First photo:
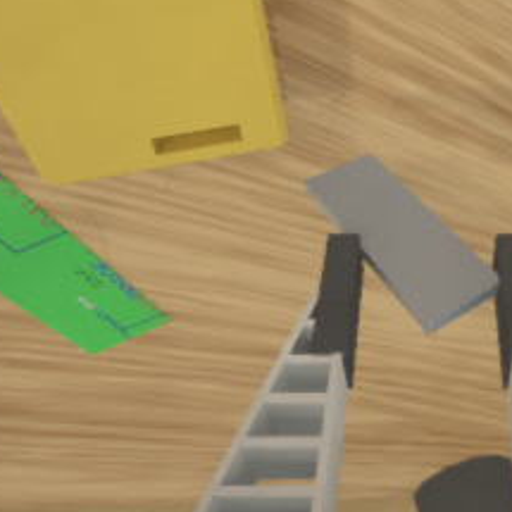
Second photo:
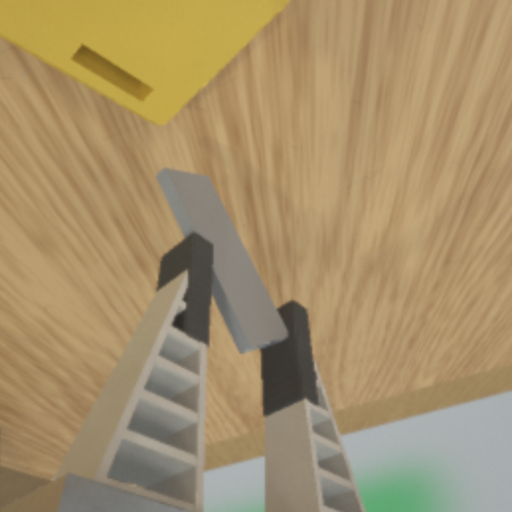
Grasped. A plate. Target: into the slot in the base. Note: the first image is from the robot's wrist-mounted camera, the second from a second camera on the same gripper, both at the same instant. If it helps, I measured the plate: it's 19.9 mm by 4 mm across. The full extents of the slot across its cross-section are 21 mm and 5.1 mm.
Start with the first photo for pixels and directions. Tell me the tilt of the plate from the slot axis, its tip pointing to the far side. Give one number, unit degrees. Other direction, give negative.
2
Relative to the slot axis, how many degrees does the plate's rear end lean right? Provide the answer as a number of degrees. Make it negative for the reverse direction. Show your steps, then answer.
Tip at (338, 171)
50 mm back along its center line: (451, 291)
If it were straight, that would be at (384, 320)
The difference has a component of 72.0 px right
At about 4.6 px/mm, that's 72.0 / 4.6 = 15.7 mm
Its rear end leans asin(15.7 / 50) = 18° that way, so its tip points left
=> 18
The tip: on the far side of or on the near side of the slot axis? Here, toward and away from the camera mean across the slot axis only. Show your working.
The first photo: tip at (338, 171), slot at (197, 139)
The second photo: tip at (183, 175), slot at (114, 74)
Let g be the gap along the axis, d the offset away from the first photo's camera, and s the offset to the right in the first photo
s ≈ 33.0 mm
In the first photo it looks 8.8 mm out along the axis: 0.58 g + 0.8 d - 0.14 s = 8.8
In the second photo it looks 15.8 mm across the axis (right is positive): -0.68 d + 0.73 s = 15.8
Solving: g = 6.3 mm, d = 12.2 mm
=> far side
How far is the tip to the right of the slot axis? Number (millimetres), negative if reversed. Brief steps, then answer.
Tip at (338, 171), slot at (197, 139)
Gap along the axis ≈ 6.7 mm
Pushed straight in, it lands at (333, 156)
Its miss has a component of 130.1 px right
Scale that way ≈ 3.94 px/mm
Offset = 130.1 / 3.94 = 33.0 mm
=> 33.0
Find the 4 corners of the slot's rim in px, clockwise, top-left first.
(149, 138), (238, 124), (243, 140), (156, 155)
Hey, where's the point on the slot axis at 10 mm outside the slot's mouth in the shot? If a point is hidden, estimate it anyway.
(199, 164)
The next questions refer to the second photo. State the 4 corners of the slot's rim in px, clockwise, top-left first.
(82, 43), (154, 89), (142, 102), (70, 59)
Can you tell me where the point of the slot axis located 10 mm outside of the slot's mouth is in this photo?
(118, 101)
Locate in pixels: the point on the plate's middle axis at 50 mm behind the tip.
(257, 326)
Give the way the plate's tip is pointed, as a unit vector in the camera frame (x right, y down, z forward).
[-0.43, -0.85, 0.29]
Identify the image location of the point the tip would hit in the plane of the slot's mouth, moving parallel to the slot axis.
(179, 159)
